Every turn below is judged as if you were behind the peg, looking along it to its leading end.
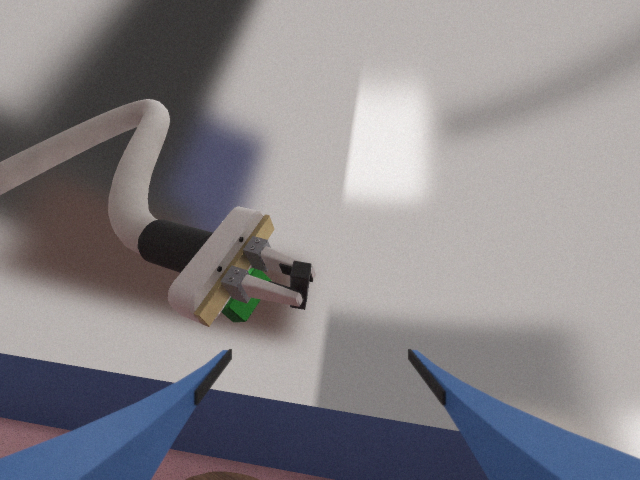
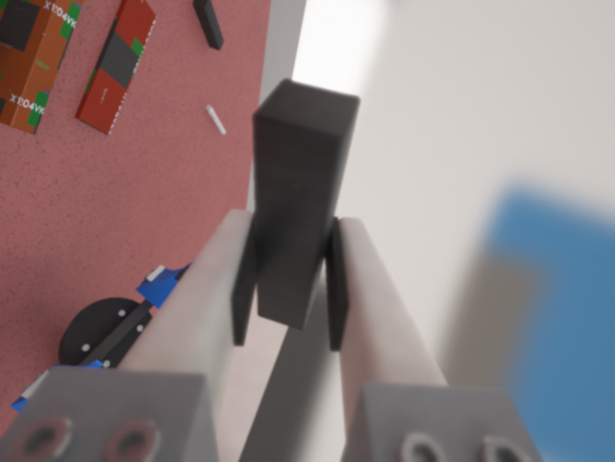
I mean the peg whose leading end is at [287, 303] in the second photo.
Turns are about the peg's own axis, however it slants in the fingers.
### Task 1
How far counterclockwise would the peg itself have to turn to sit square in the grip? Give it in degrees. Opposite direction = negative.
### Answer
16
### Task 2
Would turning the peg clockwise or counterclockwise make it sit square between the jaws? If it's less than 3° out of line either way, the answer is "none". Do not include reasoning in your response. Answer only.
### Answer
Counterclockwise
